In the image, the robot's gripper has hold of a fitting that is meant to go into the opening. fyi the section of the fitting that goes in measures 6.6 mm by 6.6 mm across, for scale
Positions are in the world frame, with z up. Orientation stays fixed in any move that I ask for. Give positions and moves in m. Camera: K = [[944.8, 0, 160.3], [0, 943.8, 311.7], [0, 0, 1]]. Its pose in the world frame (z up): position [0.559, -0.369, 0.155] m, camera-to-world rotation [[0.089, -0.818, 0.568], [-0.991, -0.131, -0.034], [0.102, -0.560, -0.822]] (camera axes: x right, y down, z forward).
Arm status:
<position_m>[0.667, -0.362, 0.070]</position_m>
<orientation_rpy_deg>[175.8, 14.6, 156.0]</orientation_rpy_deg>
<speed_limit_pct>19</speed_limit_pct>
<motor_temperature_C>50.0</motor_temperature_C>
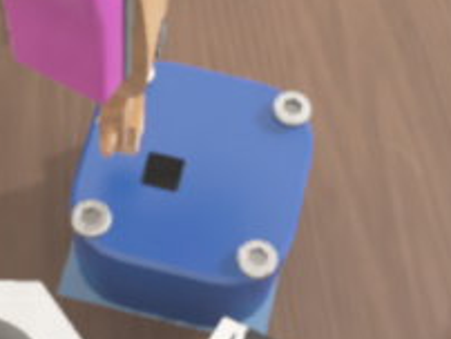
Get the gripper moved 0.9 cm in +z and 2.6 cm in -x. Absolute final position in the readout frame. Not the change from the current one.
[0.641, -0.362, 0.079]
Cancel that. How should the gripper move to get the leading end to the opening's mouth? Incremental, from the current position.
[0.001, -0.008, -0.008]
